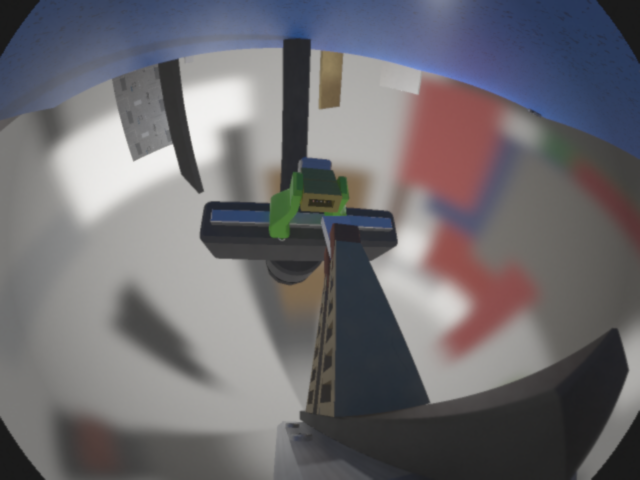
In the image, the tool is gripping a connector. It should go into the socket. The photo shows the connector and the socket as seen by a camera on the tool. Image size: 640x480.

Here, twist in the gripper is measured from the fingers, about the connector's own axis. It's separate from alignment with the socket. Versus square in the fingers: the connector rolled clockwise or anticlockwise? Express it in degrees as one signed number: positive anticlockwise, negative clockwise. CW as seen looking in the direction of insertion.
0.0

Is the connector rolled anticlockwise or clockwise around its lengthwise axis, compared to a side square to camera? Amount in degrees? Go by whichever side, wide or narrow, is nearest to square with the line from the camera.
Clockwise, 25.3°

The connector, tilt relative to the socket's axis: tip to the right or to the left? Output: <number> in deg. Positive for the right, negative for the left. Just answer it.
-2.9

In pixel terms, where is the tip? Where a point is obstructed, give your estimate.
(334, 219)

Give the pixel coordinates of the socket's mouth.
(321, 203)

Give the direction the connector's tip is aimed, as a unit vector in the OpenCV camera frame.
[-0.17, -0.72, 0.67]

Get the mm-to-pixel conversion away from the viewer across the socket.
1.5

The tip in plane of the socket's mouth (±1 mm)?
No

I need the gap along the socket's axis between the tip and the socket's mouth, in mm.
11.3 mm

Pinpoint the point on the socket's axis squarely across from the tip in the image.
(324, 218)

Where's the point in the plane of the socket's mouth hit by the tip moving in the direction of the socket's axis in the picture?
(330, 204)
